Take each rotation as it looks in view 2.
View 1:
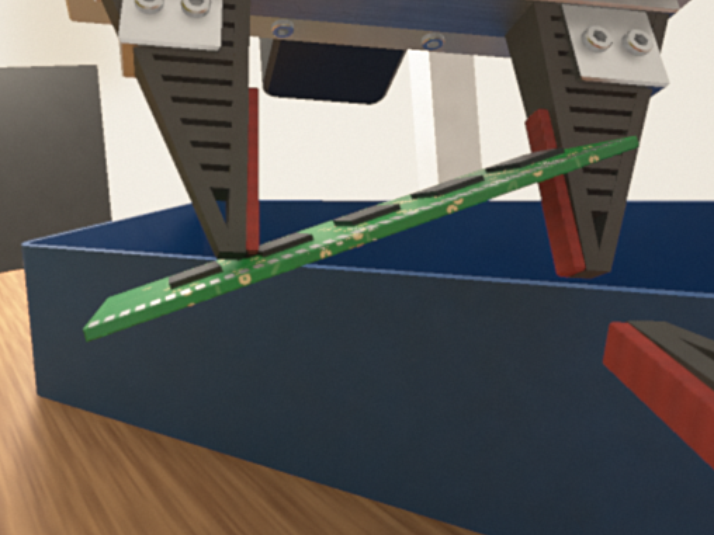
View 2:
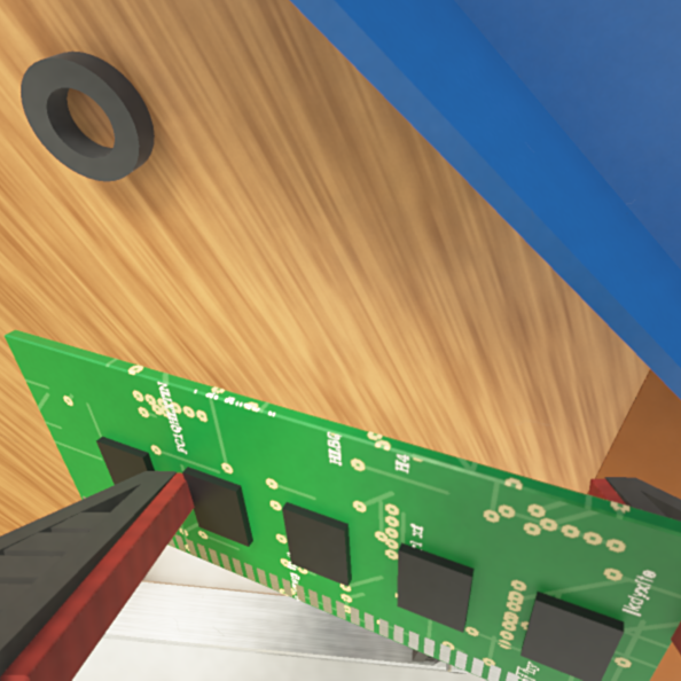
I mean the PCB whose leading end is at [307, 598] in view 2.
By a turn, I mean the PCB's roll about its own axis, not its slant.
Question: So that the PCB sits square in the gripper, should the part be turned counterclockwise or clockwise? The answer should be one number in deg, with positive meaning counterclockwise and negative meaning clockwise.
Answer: 22
